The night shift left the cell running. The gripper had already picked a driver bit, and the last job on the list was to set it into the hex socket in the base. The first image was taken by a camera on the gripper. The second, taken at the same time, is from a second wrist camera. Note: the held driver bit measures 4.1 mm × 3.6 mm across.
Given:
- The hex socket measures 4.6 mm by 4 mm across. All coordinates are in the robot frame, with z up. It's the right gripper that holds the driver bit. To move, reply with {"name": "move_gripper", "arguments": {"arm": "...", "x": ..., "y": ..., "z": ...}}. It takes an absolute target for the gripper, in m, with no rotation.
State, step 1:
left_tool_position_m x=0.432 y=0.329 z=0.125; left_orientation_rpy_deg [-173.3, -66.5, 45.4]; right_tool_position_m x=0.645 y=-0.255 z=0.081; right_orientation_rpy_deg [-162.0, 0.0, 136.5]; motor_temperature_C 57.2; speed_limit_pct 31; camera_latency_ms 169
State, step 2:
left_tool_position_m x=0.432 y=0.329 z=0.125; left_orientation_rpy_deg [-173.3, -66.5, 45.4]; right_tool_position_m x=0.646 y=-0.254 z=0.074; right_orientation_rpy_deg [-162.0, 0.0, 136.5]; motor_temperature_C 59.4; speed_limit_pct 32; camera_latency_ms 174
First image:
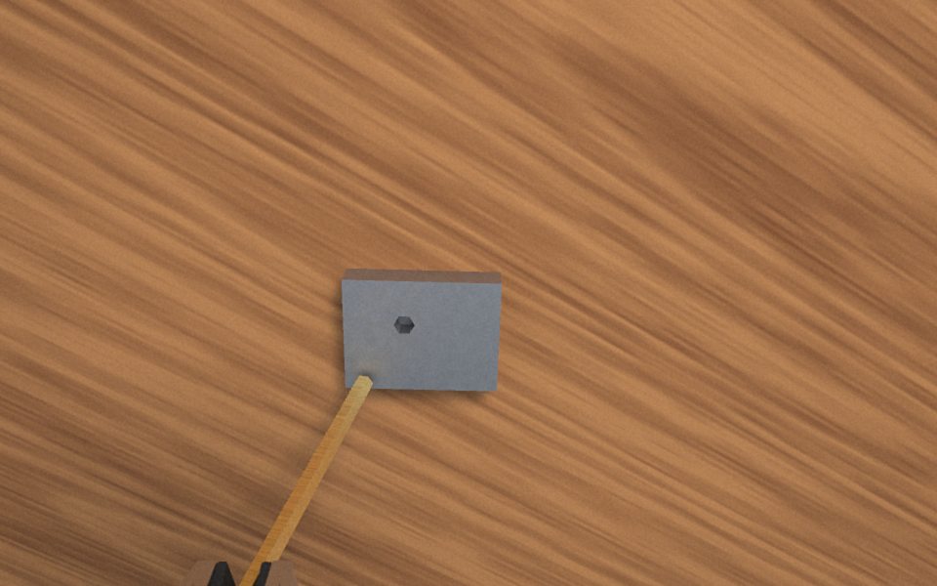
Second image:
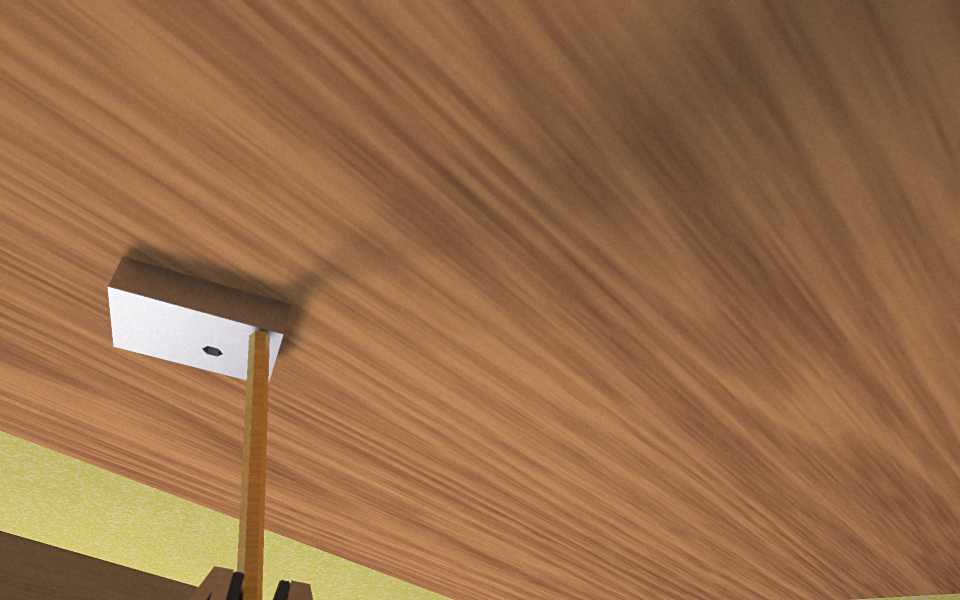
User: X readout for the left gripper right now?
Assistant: 0.432 m
